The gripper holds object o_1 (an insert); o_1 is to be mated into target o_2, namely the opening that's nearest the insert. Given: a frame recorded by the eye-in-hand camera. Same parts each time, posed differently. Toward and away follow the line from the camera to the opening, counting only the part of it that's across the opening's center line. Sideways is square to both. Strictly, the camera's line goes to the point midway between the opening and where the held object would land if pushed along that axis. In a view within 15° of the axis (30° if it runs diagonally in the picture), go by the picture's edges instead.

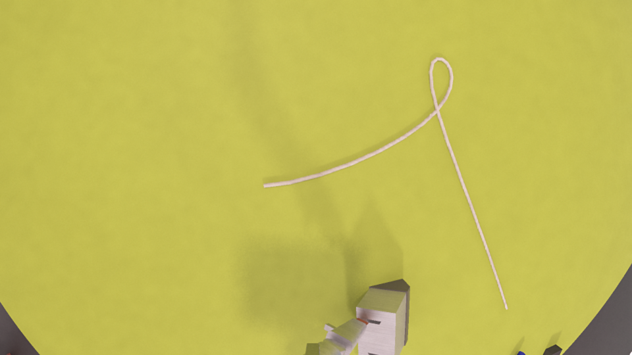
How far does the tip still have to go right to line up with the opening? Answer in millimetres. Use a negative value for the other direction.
+5.9
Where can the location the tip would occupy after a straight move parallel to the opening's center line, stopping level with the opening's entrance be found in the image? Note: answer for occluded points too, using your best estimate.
(363, 320)

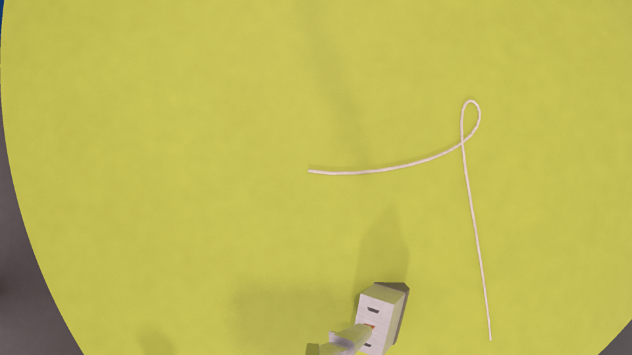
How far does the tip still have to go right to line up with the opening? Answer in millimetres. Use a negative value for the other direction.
-6.0
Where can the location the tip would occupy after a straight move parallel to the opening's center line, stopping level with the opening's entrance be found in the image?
(382, 313)
